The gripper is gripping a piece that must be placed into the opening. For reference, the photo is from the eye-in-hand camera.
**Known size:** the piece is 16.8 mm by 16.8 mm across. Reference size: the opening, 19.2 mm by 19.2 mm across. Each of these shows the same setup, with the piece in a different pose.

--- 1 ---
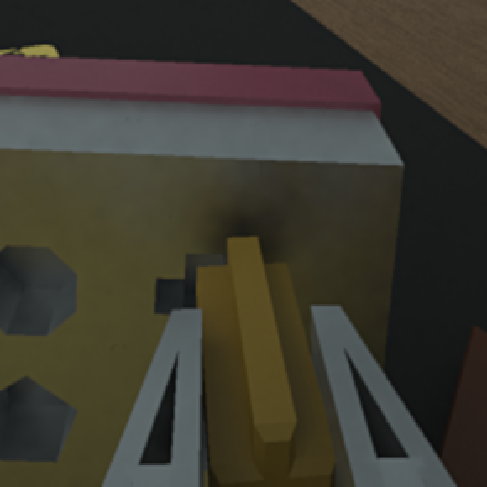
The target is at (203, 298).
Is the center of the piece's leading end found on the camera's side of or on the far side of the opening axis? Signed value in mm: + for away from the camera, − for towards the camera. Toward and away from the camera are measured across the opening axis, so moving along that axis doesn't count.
-8.0
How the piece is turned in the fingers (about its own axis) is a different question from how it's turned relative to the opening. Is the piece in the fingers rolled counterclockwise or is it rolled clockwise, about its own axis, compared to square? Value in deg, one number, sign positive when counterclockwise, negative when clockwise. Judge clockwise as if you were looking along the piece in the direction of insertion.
-2

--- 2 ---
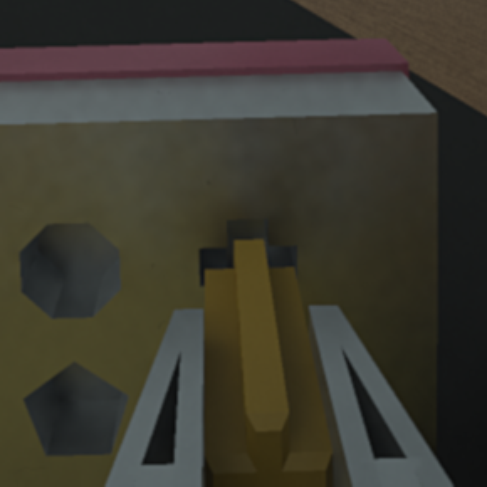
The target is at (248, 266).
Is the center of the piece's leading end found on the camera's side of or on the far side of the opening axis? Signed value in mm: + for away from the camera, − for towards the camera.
0.0
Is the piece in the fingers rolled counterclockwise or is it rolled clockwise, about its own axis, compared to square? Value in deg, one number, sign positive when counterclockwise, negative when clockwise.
0

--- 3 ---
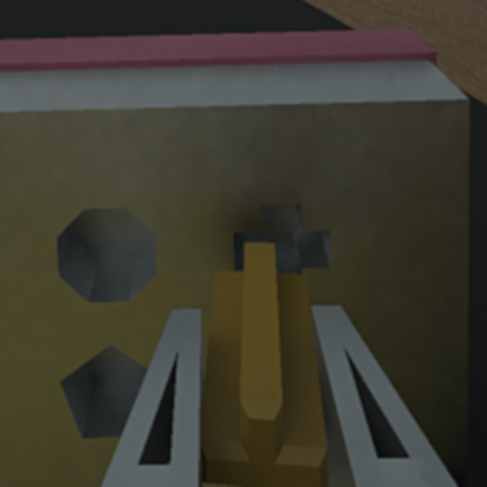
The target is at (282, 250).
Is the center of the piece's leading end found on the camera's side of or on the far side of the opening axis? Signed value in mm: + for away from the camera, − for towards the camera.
2.1
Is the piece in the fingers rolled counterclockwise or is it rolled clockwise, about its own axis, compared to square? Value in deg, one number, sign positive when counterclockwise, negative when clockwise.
0

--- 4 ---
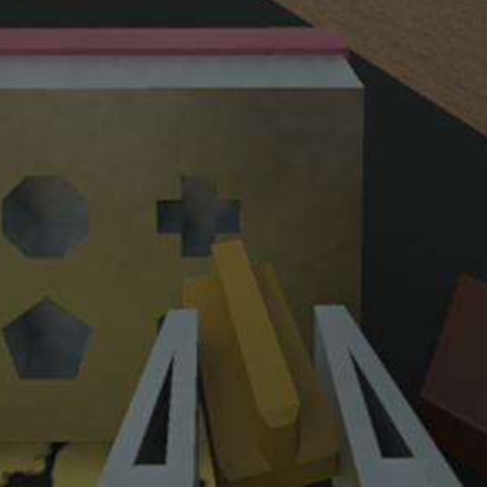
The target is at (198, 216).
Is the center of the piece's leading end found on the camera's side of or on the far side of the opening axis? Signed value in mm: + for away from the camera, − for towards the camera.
-1.2
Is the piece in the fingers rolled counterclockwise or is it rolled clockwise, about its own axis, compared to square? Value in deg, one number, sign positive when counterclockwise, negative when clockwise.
0

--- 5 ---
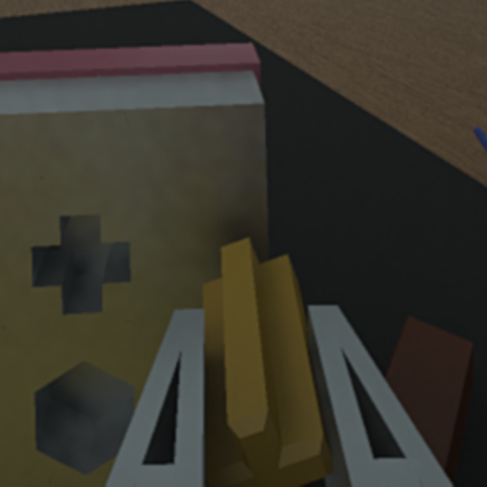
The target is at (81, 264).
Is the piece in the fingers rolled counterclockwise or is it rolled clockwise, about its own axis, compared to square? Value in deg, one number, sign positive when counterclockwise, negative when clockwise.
19

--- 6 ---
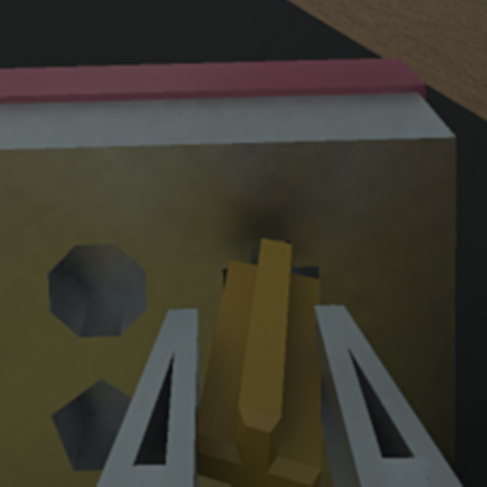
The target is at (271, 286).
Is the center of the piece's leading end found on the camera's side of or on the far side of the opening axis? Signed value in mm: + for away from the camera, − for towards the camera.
-6.1
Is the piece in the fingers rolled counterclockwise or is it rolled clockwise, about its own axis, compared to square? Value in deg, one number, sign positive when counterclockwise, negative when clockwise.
-6

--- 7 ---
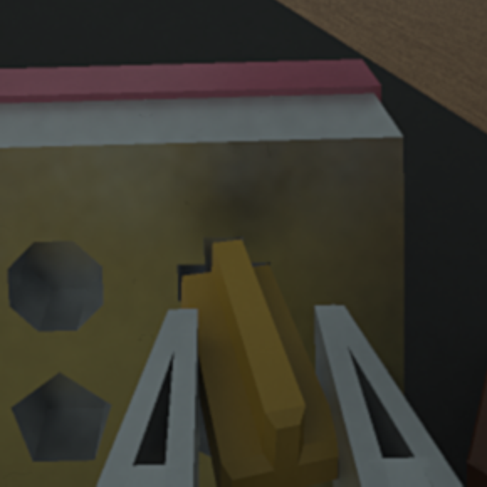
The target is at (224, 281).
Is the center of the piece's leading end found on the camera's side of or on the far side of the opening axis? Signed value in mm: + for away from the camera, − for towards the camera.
-7.6
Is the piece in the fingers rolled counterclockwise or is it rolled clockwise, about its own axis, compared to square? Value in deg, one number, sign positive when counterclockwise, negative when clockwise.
-4

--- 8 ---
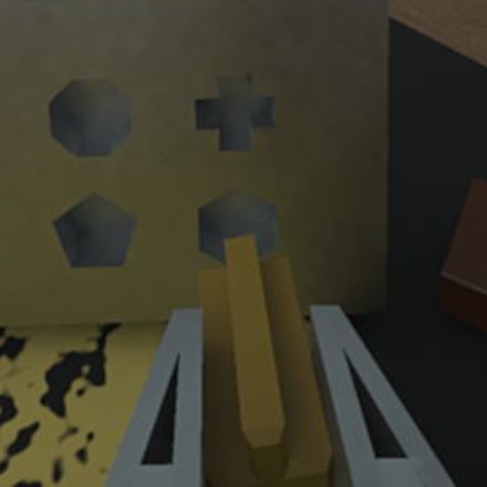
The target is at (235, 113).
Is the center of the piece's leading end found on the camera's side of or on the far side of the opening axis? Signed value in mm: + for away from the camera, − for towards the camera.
15.5
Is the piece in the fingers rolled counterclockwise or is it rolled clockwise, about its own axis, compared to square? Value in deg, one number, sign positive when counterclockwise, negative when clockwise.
7
